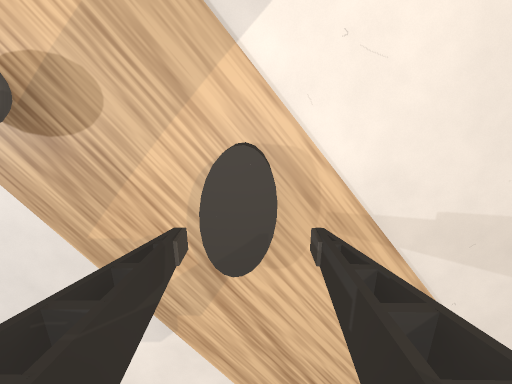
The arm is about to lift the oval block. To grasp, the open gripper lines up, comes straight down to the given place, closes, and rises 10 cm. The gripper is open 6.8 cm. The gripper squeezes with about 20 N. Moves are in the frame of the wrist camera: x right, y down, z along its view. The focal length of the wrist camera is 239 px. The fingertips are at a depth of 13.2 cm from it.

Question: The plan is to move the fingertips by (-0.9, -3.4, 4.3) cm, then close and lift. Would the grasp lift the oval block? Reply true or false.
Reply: true

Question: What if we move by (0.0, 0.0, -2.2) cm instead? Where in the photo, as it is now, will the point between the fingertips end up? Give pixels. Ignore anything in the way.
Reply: (247, 248)

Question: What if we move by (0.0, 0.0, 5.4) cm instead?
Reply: (250, 225)

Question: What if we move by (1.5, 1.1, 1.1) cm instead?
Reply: (273, 253)

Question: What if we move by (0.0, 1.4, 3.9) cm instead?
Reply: (250, 246)
